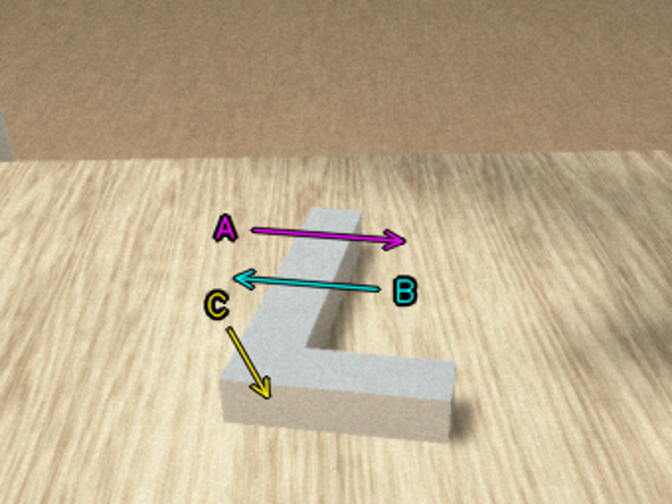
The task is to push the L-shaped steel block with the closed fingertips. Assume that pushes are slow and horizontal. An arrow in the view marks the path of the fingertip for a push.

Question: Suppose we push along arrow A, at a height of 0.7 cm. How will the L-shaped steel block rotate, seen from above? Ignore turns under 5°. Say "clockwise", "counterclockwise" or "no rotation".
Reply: clockwise
